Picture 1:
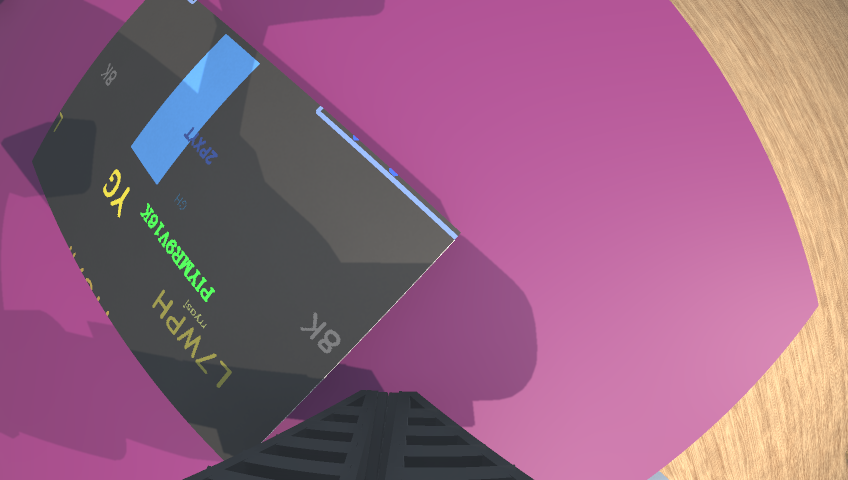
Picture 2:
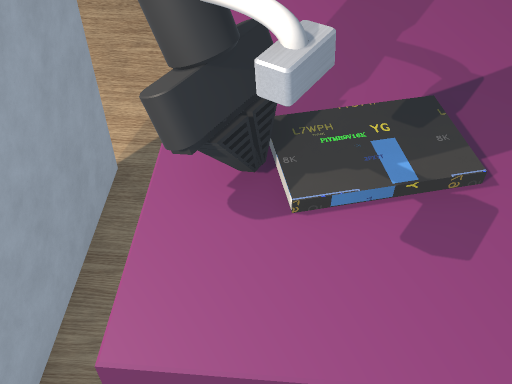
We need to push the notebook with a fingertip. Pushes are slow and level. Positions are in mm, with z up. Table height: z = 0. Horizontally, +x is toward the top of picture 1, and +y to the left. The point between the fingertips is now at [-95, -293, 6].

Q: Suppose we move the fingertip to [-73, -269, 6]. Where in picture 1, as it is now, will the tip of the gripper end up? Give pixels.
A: [293, 322]

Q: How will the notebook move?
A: It slides along with almost no turn.
